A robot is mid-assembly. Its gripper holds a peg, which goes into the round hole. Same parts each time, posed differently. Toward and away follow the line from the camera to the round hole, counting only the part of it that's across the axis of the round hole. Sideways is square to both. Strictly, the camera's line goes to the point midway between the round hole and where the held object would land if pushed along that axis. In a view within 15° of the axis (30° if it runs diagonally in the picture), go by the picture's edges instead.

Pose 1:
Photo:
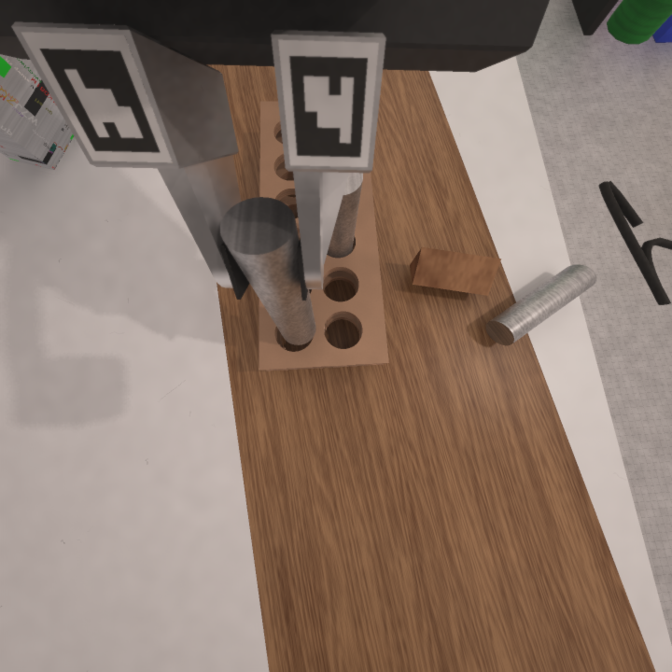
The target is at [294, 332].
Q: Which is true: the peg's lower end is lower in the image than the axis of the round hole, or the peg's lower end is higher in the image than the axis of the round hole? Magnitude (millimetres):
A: higher, 1.1 mm

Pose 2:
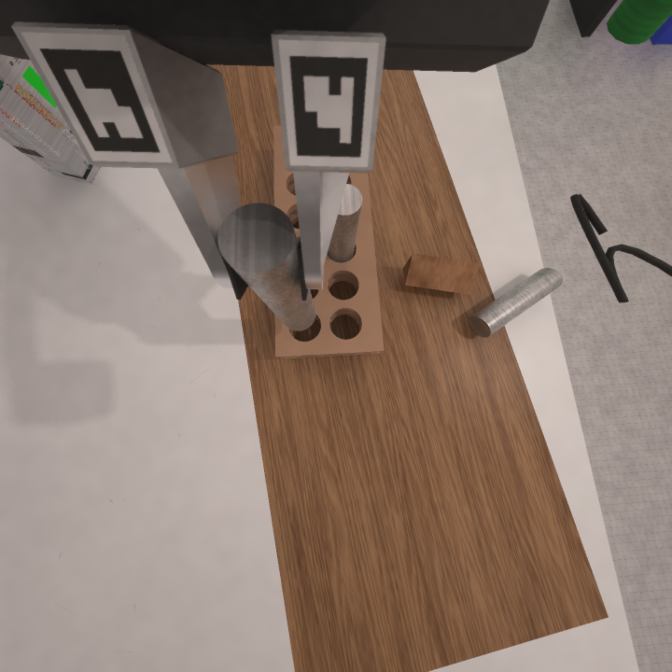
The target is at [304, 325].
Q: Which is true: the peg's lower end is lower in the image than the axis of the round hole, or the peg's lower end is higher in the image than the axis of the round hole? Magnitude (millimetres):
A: 0.0 mm

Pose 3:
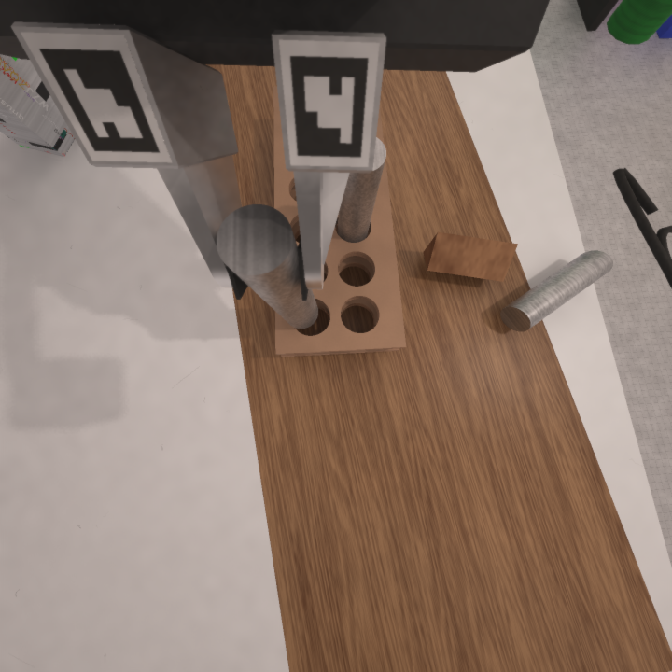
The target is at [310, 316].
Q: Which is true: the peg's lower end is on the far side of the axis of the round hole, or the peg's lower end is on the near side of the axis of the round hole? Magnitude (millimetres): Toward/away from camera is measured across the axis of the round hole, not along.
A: far side, 4.0 mm

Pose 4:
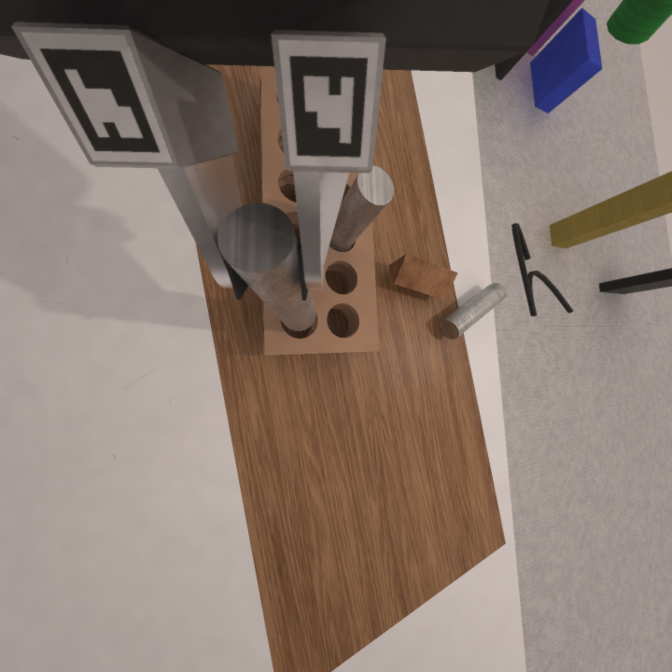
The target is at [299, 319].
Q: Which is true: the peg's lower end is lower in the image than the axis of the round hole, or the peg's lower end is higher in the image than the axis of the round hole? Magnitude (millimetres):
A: higher, 1.9 mm

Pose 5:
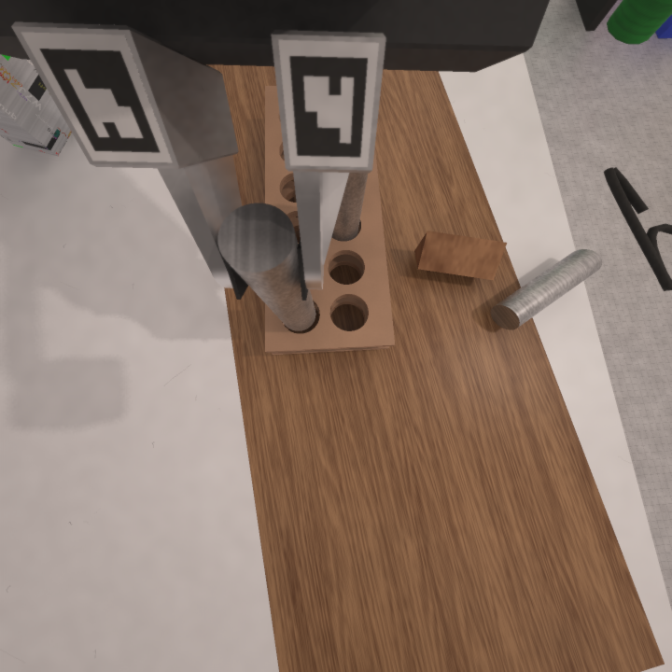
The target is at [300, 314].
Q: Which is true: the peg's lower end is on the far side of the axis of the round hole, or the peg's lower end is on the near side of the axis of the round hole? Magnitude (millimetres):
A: near side, 0.3 mm

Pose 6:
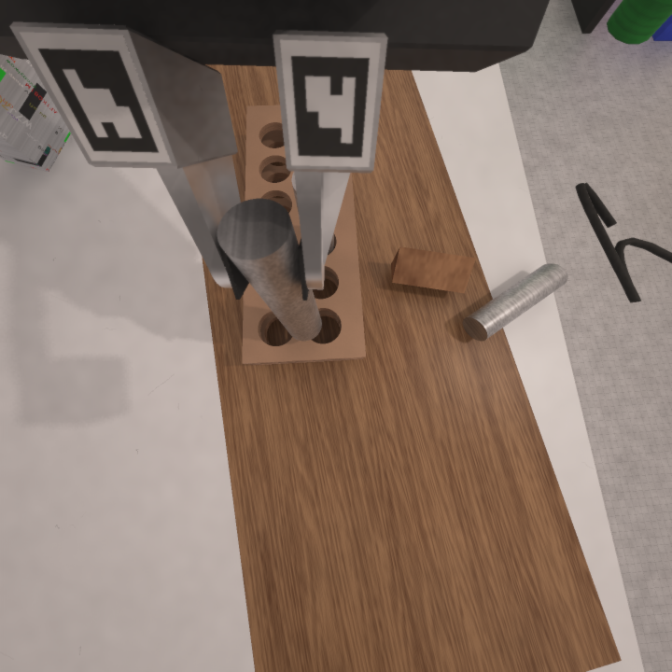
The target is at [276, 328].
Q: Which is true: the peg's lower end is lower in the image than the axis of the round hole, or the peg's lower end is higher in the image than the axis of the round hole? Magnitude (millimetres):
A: lower, 0.4 mm

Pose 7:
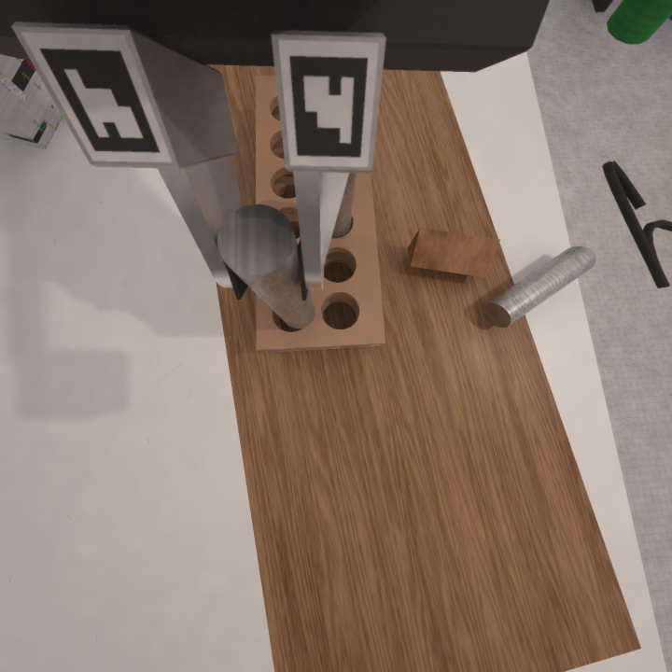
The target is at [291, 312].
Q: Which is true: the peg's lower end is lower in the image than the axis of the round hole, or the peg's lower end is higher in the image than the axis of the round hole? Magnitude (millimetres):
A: lower, 0.2 mm

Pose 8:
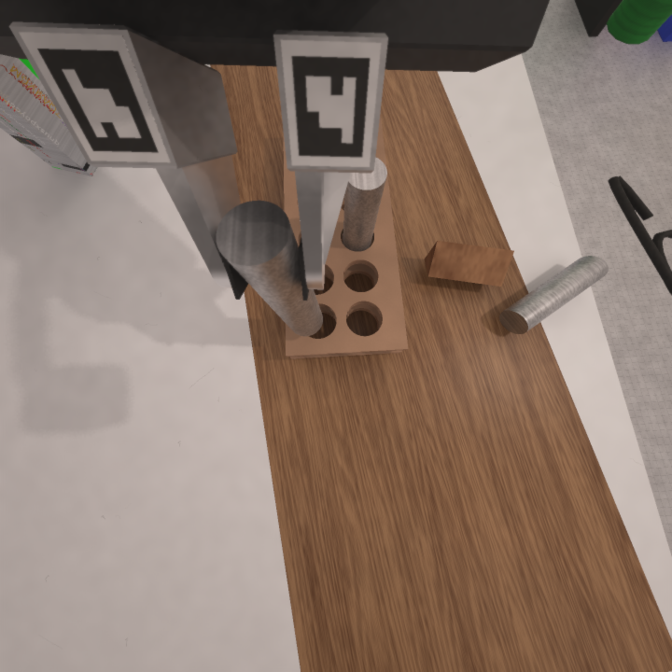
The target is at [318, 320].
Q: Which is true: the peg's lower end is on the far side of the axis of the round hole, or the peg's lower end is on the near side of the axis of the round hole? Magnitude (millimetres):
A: near side, 0.1 mm
